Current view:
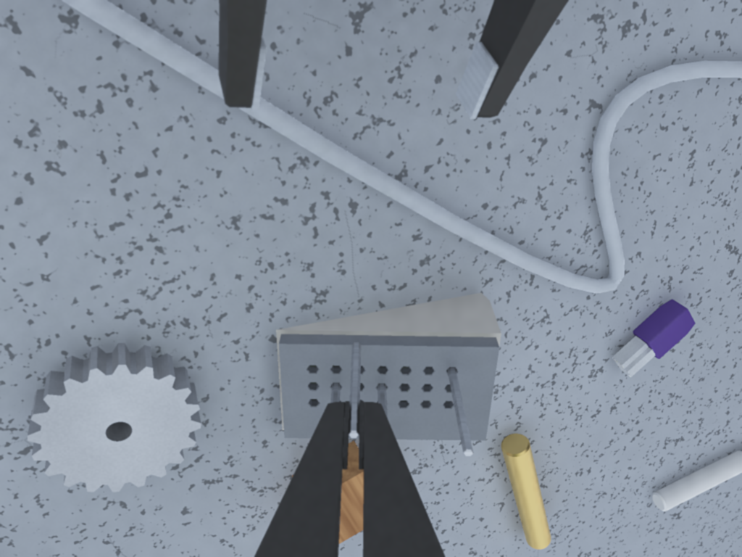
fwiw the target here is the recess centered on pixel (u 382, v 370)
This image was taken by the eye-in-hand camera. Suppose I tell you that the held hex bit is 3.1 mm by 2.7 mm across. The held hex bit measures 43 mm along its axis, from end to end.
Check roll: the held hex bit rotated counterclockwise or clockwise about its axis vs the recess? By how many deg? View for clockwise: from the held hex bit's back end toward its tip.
Hard to tell from this view: somewhere between 12° clockwise and 21° counterclockwise. I'd look again from closer, or from another side.
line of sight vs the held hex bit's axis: 35°

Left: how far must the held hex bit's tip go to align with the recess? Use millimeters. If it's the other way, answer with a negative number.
-9

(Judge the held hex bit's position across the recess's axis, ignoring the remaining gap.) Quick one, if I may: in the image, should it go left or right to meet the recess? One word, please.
right

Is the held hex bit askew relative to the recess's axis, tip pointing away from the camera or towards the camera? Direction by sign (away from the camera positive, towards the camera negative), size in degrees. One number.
0
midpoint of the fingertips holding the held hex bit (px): (354, 406)
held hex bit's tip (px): (356, 345)

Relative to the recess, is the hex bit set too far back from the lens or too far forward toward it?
Too far forward toward the lens, 12 mm.

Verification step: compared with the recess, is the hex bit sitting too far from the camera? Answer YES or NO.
NO
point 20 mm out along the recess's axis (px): (383, 408)
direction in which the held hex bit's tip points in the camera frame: [0.00, -0.47, 0.88]
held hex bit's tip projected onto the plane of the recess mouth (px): (356, 341)
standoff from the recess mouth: 2 mm
